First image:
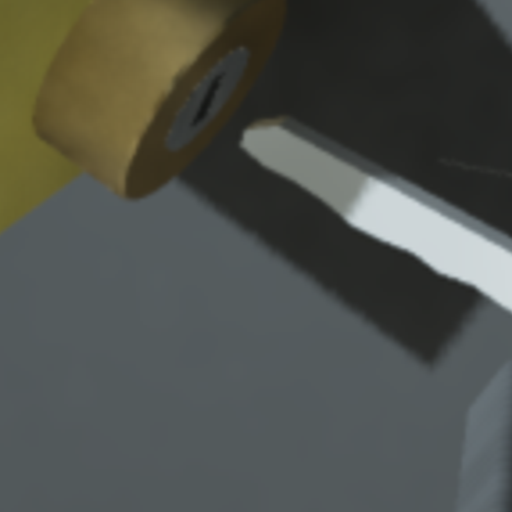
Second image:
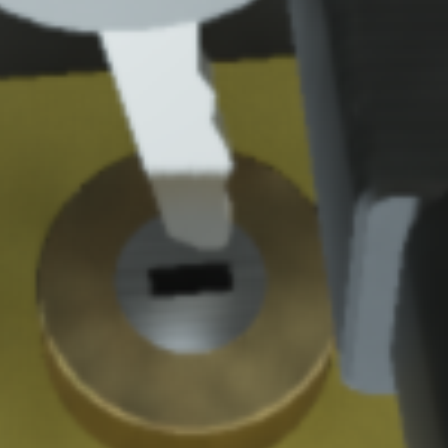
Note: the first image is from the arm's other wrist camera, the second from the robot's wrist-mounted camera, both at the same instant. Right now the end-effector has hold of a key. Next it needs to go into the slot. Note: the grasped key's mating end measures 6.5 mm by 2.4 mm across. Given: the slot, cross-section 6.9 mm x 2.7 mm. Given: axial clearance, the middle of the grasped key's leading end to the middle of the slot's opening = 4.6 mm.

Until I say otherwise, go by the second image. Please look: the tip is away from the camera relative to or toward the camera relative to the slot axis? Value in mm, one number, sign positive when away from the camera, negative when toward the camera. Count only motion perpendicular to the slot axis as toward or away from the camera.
+2.1
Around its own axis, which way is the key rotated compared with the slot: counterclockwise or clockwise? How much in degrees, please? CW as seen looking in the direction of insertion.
3.9 deg clockwise
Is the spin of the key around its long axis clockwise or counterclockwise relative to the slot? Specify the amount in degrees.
3.9 deg clockwise
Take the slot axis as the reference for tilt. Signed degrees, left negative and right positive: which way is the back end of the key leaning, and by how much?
-9.3°
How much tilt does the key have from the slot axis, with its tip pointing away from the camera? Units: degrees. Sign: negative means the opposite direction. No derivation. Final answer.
-1.0
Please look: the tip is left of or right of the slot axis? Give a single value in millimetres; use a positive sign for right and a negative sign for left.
+1.5
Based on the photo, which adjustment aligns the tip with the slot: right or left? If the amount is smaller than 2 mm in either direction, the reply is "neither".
neither
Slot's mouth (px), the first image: [207, 99]
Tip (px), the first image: [248, 133]
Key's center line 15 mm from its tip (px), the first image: [380, 204]
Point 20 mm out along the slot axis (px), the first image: [372, 223]
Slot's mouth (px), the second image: [190, 279]
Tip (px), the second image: [213, 234]
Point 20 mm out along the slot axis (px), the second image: [197, 170]
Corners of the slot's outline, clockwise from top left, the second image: [147, 268], [230, 261], [234, 291], [150, 299]
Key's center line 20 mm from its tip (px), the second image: [177, 111]
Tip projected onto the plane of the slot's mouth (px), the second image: [211, 258]
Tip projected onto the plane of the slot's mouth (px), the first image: [211, 104]
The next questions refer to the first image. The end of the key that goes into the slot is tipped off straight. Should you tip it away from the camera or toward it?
toward
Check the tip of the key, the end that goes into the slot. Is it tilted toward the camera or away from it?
Away from it
